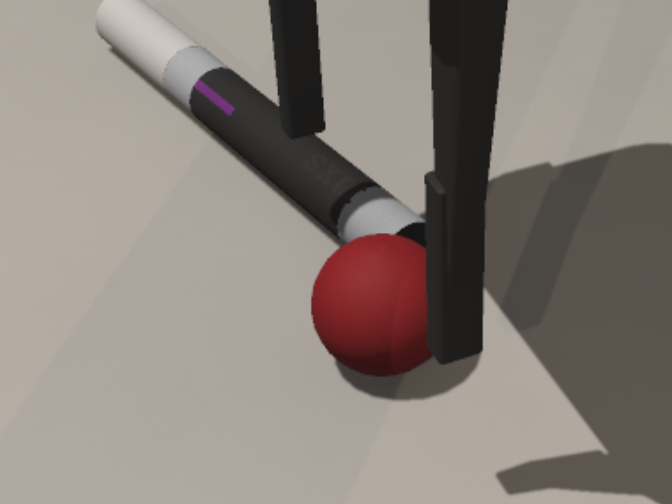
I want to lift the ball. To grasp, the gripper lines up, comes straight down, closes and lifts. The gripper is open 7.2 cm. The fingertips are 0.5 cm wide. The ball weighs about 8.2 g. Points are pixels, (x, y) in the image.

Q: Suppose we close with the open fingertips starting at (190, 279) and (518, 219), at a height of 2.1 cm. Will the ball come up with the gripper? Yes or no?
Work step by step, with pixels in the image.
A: Way in: clear.
The fingers overlap it by 0.5 cm from their tips.
They meet a corner or a slope.
That's too steep for friction to hold.
Answer: No
